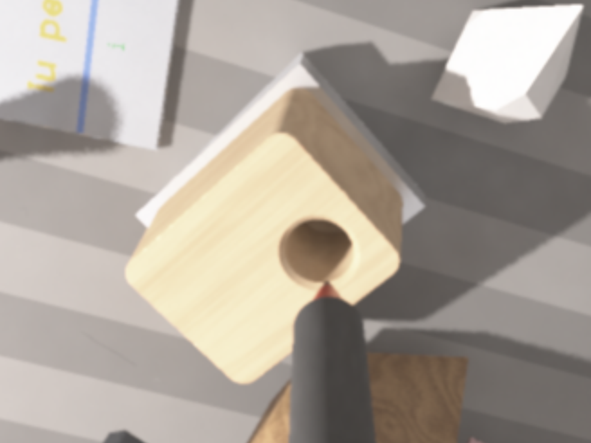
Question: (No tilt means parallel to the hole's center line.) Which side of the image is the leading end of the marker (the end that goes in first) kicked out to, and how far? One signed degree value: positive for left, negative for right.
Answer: 4.2°

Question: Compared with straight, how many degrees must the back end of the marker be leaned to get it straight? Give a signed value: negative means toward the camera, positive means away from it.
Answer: +5.7°

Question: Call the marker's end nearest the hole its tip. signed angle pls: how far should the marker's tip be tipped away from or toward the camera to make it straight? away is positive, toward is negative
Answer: -5.7°

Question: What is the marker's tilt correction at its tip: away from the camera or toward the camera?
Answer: The tip needs 5.7° toward the camera.

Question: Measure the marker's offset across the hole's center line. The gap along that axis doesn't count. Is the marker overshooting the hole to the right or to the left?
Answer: right

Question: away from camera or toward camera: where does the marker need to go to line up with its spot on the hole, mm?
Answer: away from camera, 3.4 mm

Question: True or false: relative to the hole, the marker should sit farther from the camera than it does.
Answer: True

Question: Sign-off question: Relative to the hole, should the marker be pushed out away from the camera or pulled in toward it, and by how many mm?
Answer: Out away from the camera, 3.4 mm
